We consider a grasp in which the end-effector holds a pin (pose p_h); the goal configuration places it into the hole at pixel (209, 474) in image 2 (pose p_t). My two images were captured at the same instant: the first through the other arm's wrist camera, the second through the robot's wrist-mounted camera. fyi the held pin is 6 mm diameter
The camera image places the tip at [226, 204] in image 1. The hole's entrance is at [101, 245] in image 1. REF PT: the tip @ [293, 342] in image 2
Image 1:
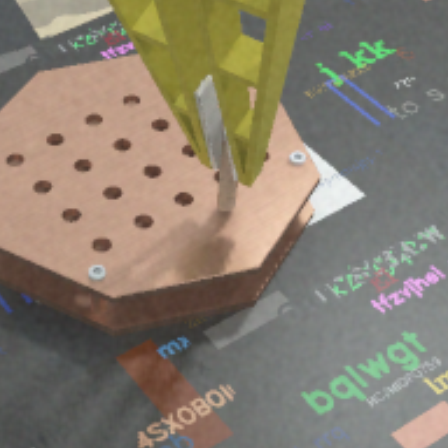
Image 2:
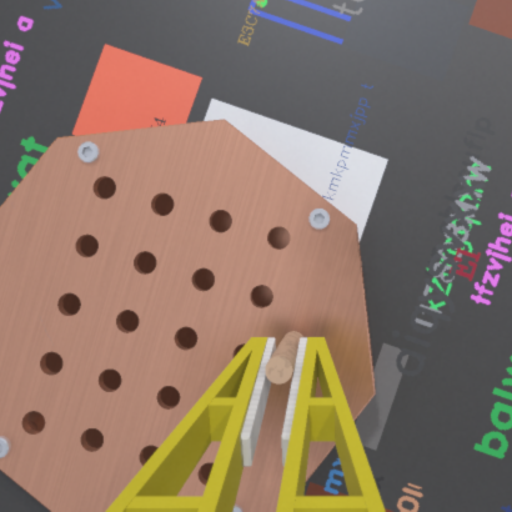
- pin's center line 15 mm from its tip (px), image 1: [229, 169]
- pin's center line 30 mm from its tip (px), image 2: [281, 365]
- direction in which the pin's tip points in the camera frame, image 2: [-0.01, 0.03, 1.00]
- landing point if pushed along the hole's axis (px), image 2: [294, 341]
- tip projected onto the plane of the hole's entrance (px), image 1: [225, 209]

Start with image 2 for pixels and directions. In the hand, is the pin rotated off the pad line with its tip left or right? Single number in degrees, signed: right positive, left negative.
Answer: -1

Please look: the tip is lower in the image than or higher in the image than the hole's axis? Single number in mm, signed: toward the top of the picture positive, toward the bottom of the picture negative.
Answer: 35.5

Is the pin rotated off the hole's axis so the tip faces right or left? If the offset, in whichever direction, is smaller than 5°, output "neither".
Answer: neither

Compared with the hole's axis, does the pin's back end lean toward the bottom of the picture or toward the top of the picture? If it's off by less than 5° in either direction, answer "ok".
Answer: ok

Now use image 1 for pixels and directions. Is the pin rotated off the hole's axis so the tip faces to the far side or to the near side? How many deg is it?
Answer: far side, 1°
